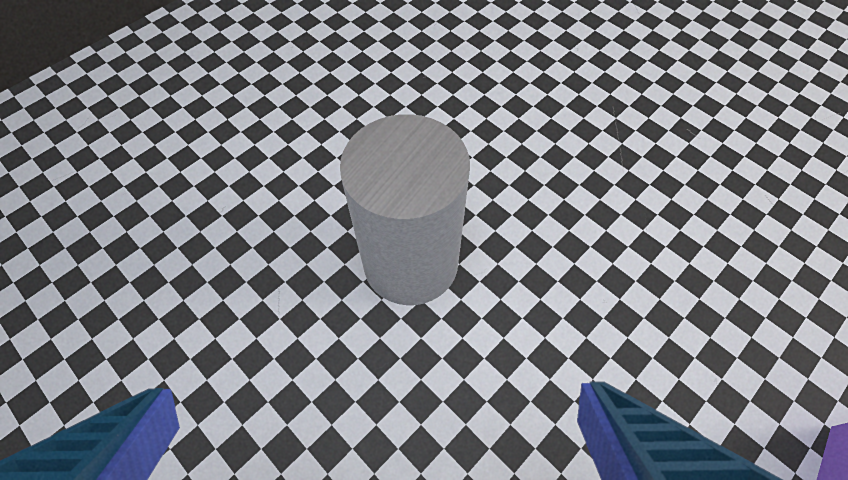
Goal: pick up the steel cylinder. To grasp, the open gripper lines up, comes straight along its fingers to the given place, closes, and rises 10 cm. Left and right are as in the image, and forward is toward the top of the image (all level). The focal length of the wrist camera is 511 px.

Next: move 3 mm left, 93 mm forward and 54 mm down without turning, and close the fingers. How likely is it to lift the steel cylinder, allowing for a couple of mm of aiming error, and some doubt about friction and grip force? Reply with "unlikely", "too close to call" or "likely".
likely
